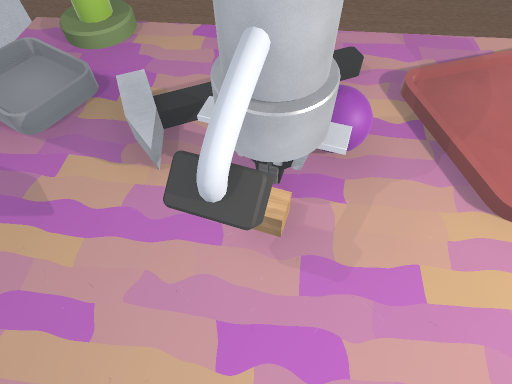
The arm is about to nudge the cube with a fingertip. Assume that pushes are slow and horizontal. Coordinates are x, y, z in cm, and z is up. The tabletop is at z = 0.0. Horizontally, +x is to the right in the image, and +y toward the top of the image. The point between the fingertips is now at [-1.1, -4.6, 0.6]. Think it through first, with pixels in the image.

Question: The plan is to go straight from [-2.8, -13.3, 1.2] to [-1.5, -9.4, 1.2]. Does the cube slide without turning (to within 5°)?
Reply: Center of mass: [269, 210]
Path: [250, 265] to [267, 218]
The line of the push goes through the center of mass.
That leaves almost no lever to turn it.
Answer: Yes.
